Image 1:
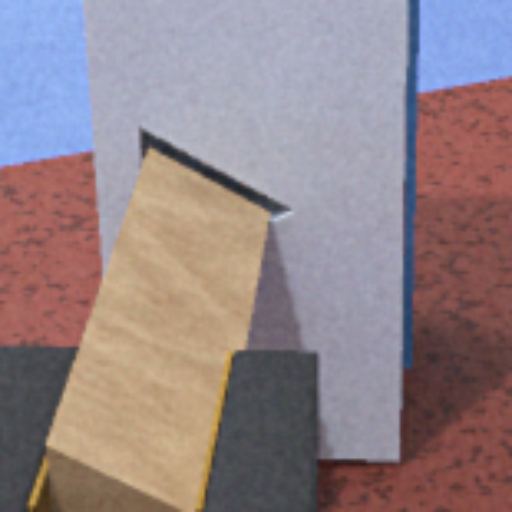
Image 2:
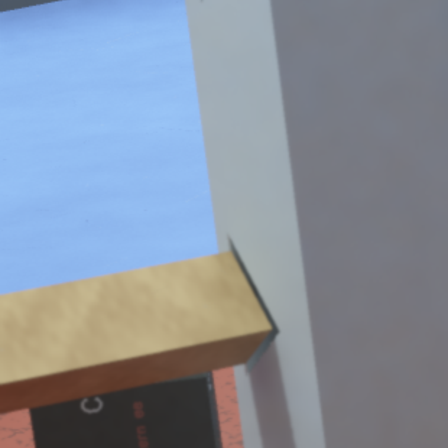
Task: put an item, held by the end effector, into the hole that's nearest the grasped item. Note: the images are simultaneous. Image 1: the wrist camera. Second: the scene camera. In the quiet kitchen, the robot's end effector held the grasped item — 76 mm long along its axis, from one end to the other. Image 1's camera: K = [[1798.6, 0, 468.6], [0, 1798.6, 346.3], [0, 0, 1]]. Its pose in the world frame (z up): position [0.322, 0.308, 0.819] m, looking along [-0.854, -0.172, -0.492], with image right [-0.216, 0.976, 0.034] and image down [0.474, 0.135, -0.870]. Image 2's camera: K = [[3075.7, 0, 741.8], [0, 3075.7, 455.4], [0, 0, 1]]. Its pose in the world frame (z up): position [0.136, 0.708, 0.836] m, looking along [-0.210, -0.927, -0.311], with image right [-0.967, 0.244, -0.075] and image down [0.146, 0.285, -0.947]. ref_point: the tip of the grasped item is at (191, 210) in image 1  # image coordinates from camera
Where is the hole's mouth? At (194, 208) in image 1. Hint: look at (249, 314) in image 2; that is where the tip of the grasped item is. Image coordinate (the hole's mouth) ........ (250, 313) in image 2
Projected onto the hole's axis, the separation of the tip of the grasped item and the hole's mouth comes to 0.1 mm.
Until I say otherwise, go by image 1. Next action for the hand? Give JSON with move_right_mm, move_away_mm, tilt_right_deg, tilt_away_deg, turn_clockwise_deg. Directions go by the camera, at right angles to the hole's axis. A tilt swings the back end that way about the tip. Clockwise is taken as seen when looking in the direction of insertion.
{"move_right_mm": 0.3, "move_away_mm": -0.3, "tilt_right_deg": 0, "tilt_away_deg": 0, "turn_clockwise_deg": 0}
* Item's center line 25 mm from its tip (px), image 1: (169, 293)
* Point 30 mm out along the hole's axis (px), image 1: (166, 310)
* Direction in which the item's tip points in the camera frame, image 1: [-0.02, -0.49, 0.87]
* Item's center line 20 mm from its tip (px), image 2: (129, 338)
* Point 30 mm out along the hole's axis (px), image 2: (68, 349)
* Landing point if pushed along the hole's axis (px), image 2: (250, 314)
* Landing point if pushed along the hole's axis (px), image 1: (191, 210)
